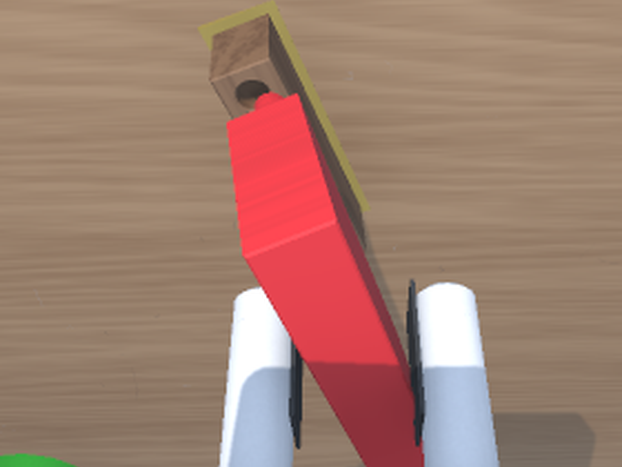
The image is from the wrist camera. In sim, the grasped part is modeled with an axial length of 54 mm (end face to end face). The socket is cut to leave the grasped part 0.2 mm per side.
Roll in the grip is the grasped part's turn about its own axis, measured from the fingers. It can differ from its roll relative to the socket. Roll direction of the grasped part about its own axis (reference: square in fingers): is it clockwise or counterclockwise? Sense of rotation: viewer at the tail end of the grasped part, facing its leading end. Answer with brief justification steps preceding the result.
Across its leading end, its midline runs from [299, 206] to [326, 195]
Square in the fingers, that would run from [298, 202] to [327, 199]
So it's rolled about 17° counterclockwise
Answer: counterclockwise
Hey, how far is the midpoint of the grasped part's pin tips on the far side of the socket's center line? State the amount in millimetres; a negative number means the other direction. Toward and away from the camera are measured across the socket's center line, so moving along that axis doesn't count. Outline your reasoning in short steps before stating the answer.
Leading end at [313, 201], socket at [298, 178]
Gap along the axis ≈ 11.3 mm
Pushed straight in, it lands at [310, 167]
Its miss has a component of 10.2 px towards the camera
Scale that way ≈ 3.38 px/mm
Offset = 10.2 / 3.38 = 3.0 mm
Answer: -3.0
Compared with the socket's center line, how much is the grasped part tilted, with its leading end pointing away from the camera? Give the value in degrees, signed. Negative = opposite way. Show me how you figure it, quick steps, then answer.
If it were straight, the grasped part would be seen about 42° from end-on
It's seen about 34° from end-on
Its tail end leans 42 - 34 = 8° towards the camera, so its leading end points away from the camera
Answer: 8
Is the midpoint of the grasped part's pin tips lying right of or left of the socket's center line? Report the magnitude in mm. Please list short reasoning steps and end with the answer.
Leading end at [313, 201], socket at [298, 178]
Gap along the axis ≈ 11.3 mm
Pushed straight in, it lands at [310, 167]
Its miss has a component of 12.7 px right
Scale that way ≈ 4.35 px/mm
Offset = 12.7 / 4.35 = 2.9 mm
Answer: 2.9 mm right
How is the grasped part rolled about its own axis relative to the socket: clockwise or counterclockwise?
clockwise
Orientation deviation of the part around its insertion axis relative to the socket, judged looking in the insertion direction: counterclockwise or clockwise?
clockwise
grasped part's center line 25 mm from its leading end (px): [332, 272]
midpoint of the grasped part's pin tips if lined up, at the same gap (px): [300, 212]
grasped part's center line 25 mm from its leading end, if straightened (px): [319, 288]
